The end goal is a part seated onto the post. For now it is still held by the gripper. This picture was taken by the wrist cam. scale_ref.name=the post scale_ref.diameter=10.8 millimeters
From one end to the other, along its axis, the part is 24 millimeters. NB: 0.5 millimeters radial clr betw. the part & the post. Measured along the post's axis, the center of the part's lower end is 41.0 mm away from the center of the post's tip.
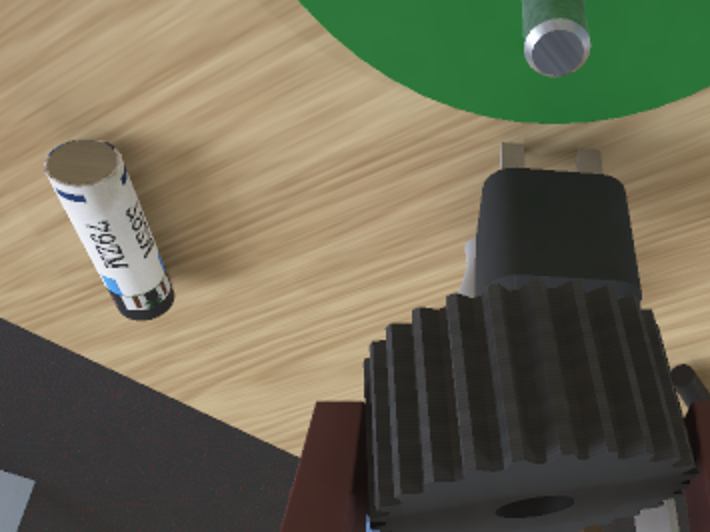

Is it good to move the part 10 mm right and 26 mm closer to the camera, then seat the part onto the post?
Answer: No. Tilt the part's back end 6 degrees left and 5 degrees closer to the camera, pivoting on its leading end. Then make that move, and push it straight on.
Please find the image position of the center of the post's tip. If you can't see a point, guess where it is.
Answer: (557, 53)
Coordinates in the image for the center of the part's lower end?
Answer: (512, 358)
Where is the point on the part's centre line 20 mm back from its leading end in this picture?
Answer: (531, 480)
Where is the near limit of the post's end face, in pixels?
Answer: (557, 30)
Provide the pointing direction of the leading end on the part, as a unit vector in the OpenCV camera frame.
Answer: [-0.14, -0.87, 0.48]
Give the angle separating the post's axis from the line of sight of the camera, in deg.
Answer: 36 degrees
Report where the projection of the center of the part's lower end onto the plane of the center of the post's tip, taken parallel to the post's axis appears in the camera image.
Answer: (507, 176)
